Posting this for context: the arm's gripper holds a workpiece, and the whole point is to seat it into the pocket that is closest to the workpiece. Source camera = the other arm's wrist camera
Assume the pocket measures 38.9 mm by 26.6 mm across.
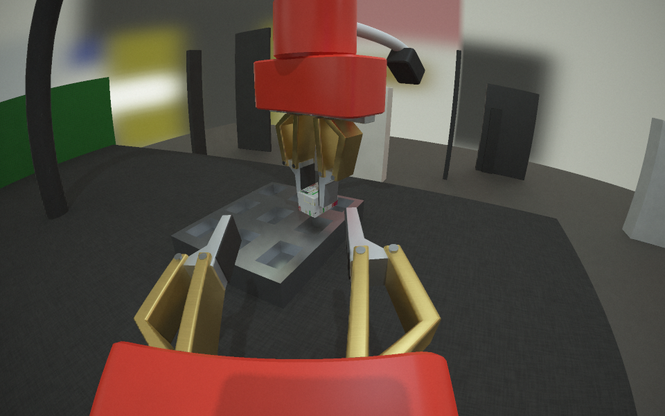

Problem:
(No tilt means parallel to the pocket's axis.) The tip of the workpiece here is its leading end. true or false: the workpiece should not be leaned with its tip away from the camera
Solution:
true

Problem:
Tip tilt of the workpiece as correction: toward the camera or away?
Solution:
As correction, the tip should be tilted 6.0° toward the camera.

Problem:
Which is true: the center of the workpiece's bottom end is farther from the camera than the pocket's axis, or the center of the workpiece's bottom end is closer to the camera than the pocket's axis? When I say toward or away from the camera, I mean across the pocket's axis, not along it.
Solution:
farther

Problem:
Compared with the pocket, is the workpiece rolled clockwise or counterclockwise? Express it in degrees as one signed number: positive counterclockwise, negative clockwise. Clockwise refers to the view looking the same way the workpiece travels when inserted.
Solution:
-14.3

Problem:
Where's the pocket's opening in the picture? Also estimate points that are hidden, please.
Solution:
(313, 225)

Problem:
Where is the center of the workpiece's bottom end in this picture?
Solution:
(318, 208)

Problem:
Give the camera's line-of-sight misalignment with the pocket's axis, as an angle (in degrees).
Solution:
61.9

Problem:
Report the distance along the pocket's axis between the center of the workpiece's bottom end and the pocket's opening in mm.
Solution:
16 mm

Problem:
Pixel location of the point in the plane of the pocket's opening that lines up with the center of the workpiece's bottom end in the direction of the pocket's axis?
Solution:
(318, 221)
